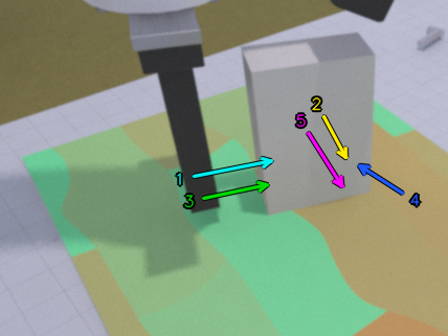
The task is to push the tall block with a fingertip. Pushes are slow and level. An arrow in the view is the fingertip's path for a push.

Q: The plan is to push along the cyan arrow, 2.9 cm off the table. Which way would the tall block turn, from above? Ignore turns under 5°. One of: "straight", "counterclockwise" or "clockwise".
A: straight
